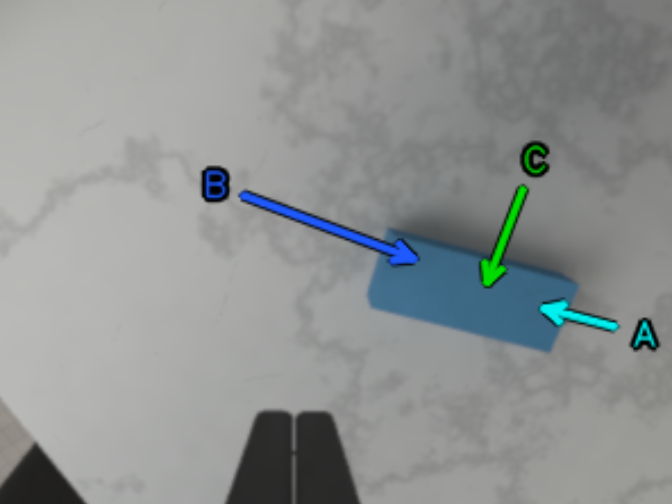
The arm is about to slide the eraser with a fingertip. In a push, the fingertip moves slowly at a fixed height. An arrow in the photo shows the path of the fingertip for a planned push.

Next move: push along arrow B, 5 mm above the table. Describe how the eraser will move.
It slides along with almost no turn.
